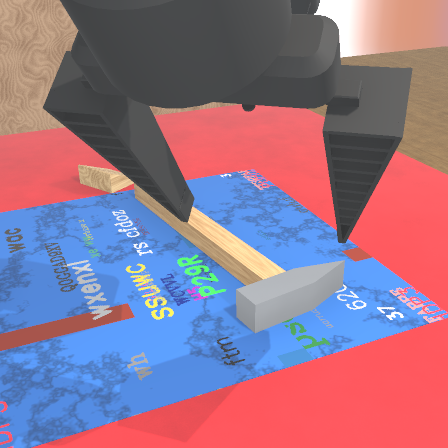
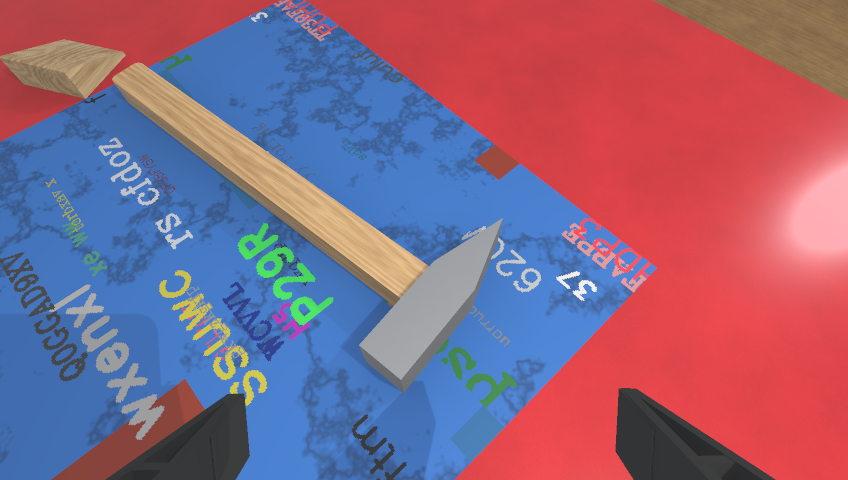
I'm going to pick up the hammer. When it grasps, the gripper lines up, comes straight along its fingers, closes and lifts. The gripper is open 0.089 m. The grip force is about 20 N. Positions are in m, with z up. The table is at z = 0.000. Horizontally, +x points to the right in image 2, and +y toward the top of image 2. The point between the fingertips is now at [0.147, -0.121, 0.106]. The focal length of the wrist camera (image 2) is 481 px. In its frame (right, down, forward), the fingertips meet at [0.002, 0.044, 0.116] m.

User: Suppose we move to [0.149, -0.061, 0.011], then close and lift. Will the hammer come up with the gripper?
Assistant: Yes.

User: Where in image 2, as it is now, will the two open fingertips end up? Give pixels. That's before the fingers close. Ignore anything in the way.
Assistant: [340, 326] and [528, 323]

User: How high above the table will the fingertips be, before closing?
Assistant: 0.011 m
